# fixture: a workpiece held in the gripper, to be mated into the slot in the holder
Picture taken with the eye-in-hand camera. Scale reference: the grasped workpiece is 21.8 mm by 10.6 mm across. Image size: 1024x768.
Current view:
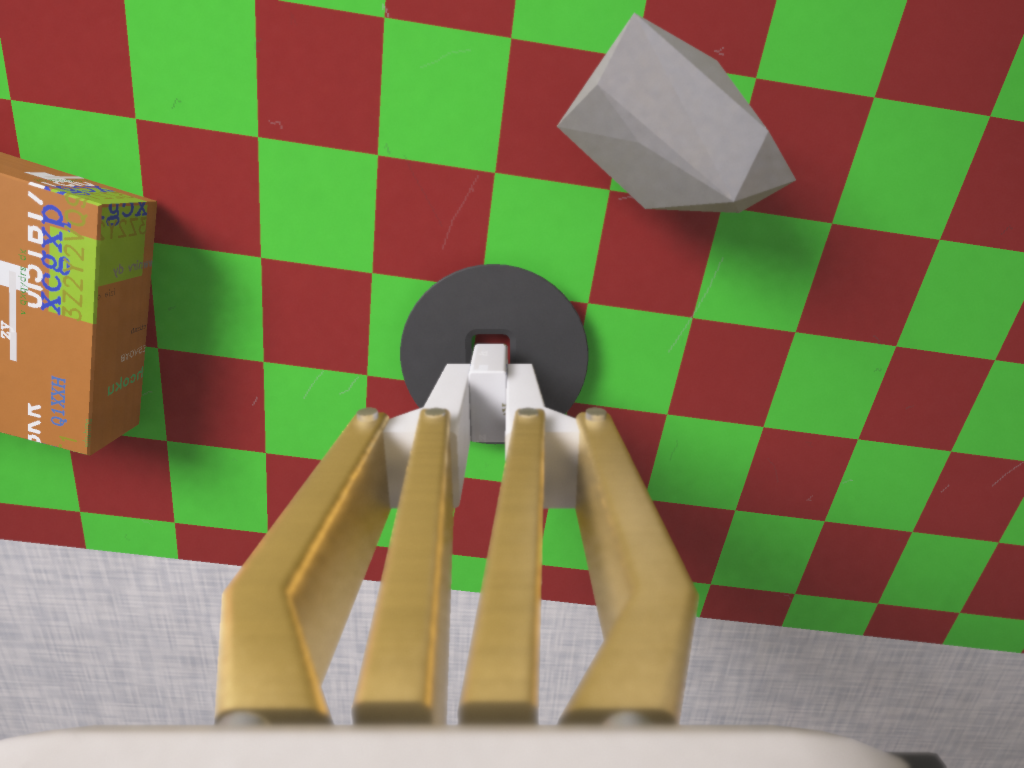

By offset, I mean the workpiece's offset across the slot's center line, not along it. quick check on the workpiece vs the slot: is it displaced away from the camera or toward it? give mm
away from the camera, 0.9 mm

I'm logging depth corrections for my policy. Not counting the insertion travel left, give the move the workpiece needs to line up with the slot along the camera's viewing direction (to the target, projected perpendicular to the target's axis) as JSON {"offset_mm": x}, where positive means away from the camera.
{"offset_mm": -0.9}

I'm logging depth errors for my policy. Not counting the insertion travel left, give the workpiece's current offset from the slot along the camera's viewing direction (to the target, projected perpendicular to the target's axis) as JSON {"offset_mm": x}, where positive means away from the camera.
{"offset_mm": 0.9}
